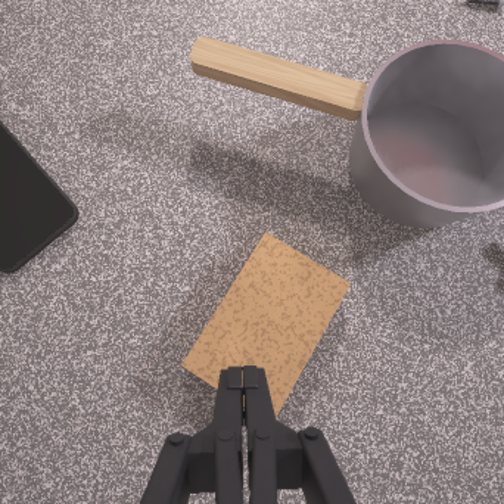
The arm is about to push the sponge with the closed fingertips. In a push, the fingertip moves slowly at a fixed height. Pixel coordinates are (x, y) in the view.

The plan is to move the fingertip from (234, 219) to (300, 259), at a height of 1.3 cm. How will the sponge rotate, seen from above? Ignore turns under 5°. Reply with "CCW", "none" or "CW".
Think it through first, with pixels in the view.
In the view, it goes mostly right.
The center of mass is at (267, 324).
The push's line passes above the center of mass.
Pushing right, above the center of mass, turns it clockwise.
Answer: CW
